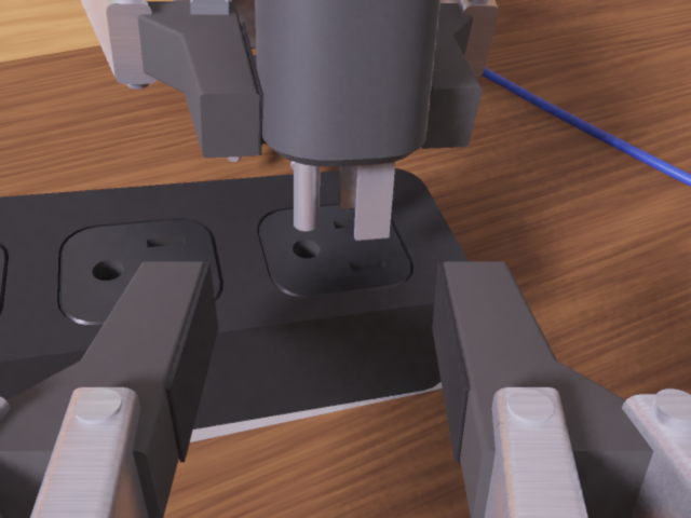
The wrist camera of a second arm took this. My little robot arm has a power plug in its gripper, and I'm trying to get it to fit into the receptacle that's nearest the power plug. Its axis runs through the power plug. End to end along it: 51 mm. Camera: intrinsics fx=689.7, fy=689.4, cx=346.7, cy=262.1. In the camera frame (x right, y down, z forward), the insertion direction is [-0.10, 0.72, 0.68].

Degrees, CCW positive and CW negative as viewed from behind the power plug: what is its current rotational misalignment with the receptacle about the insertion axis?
-3°
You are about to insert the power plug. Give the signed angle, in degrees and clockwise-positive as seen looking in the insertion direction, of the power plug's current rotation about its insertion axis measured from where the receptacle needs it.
+3°
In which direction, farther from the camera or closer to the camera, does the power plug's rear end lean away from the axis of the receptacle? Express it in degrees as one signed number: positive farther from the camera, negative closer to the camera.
12
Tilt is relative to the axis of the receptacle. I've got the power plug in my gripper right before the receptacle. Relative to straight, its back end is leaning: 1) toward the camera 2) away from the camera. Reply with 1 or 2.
2
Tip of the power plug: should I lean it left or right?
Left.
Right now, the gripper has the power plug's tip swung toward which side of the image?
Right
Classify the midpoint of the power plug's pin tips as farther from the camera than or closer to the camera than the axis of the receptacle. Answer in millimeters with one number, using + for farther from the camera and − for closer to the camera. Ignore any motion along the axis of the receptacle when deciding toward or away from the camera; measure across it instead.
-3.4
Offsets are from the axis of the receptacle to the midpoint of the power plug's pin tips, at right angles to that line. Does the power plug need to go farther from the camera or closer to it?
Farther from the camera, by 3.4 mm.
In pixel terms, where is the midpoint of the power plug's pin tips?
(336, 224)
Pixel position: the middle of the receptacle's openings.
(334, 246)
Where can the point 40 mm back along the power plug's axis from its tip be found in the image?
(345, 4)
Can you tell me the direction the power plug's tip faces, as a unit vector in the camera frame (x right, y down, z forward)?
[-0.04, 0.86, 0.52]
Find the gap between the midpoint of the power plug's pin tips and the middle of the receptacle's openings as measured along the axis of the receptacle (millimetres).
8.5 mm
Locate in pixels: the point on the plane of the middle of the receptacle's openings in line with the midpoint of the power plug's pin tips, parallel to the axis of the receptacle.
(332, 257)
